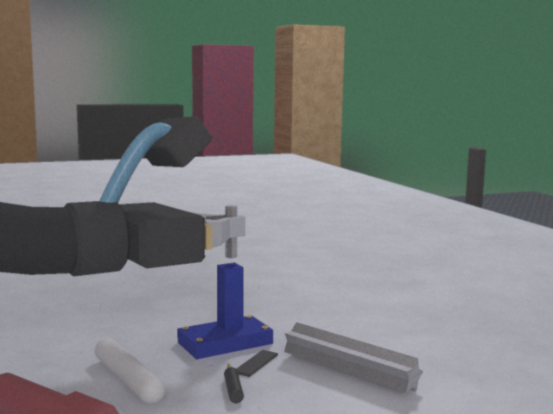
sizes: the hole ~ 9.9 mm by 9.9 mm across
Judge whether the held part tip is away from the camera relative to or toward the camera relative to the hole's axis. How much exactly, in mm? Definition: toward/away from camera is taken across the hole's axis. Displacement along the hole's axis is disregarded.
Unclear from this view: somewhere between 10.0 mm toward and 4.0 mm away. A closer look or another angle would help.
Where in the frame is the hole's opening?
[230, 265]
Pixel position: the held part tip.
[231, 257]
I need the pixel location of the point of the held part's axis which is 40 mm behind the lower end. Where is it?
[231, 211]
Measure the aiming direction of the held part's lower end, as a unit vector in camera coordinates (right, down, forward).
[-0.01, 0.99, 0.13]
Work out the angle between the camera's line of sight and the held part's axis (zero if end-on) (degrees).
78.3°
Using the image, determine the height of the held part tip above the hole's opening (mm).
7.5 mm
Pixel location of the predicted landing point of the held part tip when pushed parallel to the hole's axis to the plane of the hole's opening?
[231, 265]
